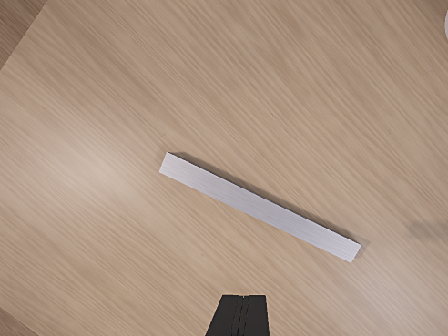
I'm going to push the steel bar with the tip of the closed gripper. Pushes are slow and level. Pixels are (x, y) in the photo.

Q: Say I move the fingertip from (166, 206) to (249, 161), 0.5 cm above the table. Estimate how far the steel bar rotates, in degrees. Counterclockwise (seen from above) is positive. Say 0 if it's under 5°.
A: -32
